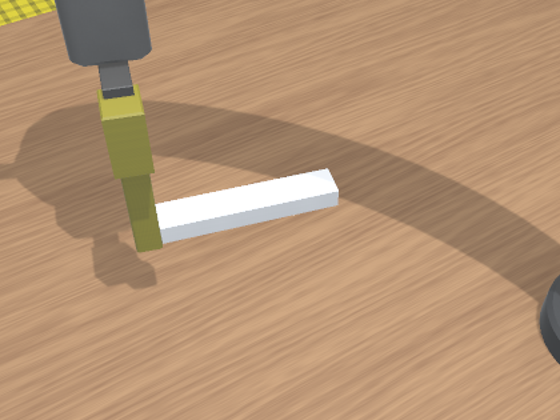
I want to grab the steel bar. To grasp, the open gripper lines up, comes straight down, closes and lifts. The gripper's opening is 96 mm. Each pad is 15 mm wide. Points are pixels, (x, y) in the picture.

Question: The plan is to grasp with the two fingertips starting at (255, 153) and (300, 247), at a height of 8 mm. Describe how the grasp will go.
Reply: It's held firmly, and lifts cleanly.
